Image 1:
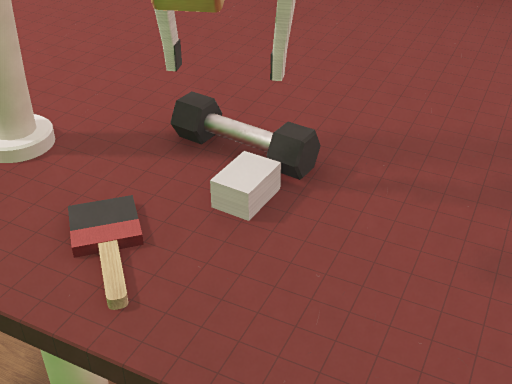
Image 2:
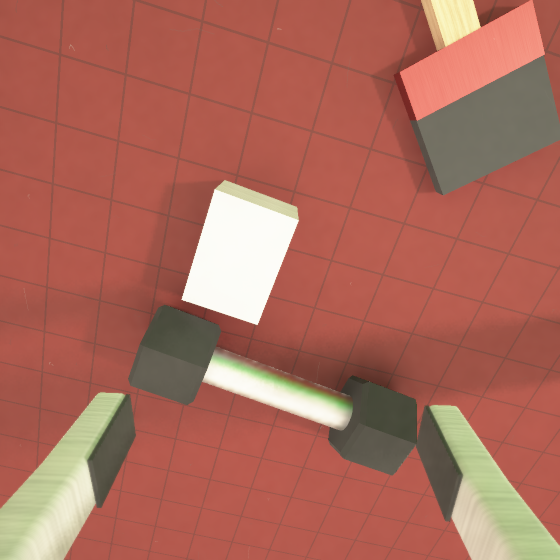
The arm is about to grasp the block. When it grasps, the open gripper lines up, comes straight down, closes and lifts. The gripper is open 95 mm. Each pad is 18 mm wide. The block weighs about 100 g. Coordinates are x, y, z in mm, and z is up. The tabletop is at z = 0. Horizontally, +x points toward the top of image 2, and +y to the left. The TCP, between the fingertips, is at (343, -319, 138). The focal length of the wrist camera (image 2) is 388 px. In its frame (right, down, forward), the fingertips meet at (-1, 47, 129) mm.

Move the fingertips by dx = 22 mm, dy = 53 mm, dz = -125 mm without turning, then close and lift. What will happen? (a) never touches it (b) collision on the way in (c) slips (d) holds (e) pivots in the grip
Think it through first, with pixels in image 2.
Open fingertips: (117, 242) and (273, 247)
Their height above the table: 13 mm
Way in: a finger hits the block at (273, 273).
Answer: b
